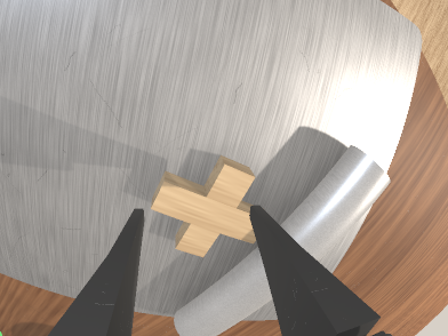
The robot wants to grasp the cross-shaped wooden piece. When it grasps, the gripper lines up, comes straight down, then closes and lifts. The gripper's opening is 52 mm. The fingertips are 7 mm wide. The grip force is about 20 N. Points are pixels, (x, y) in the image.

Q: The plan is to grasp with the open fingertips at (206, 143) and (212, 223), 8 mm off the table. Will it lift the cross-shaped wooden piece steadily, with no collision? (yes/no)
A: no
